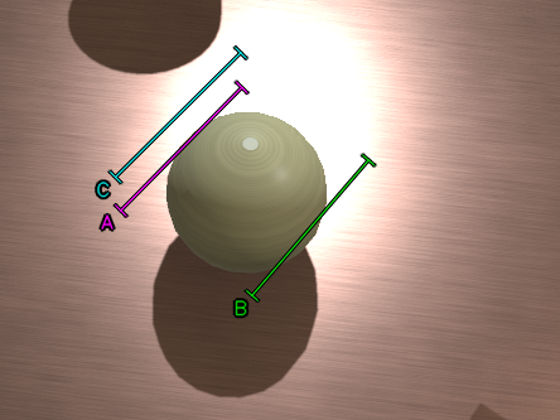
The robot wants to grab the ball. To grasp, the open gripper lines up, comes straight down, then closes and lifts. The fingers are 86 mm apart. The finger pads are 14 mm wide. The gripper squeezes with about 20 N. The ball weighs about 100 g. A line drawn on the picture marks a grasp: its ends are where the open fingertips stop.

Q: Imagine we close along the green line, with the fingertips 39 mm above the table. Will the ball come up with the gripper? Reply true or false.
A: false
